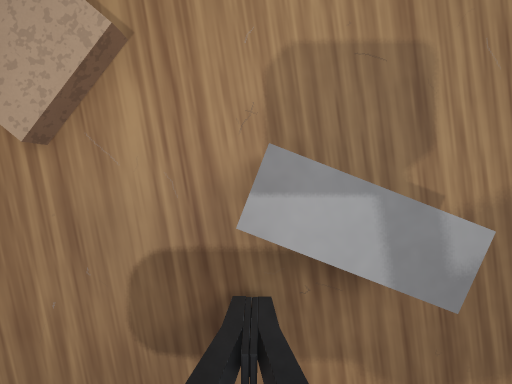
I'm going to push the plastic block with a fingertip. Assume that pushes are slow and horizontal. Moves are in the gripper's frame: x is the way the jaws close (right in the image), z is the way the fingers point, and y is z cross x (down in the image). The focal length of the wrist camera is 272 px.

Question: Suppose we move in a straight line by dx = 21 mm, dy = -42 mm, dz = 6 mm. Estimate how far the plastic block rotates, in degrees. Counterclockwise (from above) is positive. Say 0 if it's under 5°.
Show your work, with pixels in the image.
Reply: The push goes from [251, 311] to [308, 205].
In the image, it goes mostly up.
The center of mass is at [343, 218]. Projected to the push's height, it's at [332, 212].
The push's line passes left of the center of mass.
Pushing up, left of the center of mass, turns it clockwise.
Answer: -18

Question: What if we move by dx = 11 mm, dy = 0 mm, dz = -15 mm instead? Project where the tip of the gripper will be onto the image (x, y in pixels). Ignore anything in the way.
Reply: [282, 339]

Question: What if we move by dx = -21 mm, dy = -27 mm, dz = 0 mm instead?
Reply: [195, 245]

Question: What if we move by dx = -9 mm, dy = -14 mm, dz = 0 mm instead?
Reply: [227, 279]
